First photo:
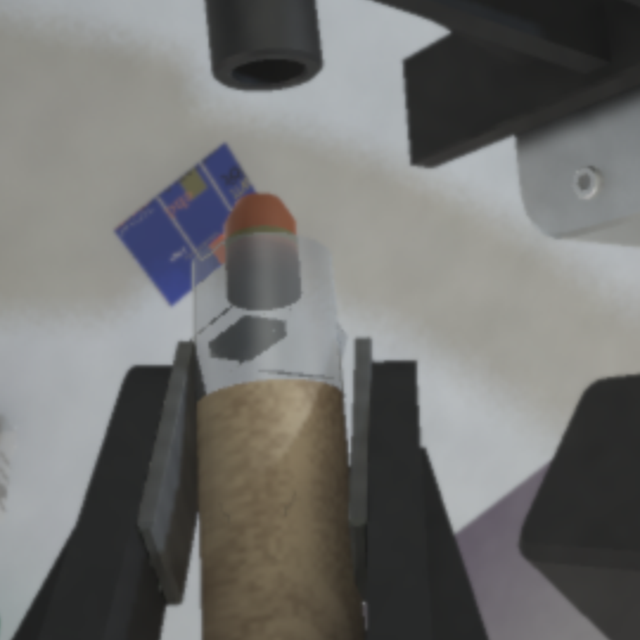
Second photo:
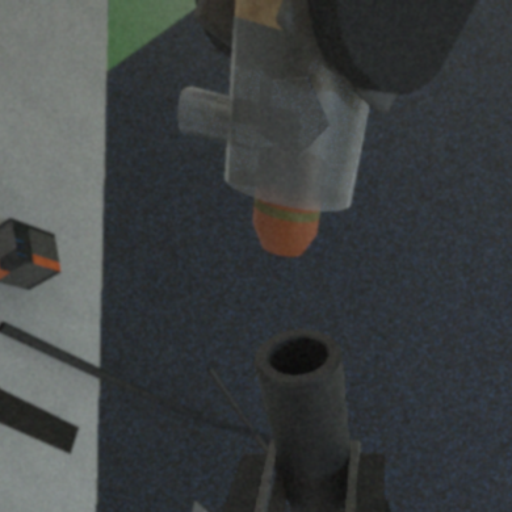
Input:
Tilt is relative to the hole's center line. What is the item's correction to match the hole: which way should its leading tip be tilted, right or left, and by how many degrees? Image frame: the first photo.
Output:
Left, 2.0 degrees
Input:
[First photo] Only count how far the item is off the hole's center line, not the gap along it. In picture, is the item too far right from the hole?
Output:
No
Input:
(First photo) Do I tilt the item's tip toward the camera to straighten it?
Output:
Yes.
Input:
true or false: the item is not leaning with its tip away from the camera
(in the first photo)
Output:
false
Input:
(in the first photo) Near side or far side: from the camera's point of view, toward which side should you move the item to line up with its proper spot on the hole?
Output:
Far side
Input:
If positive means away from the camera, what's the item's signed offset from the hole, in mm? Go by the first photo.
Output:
-1 mm
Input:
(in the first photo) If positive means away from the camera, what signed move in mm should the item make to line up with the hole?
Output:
+1 mm
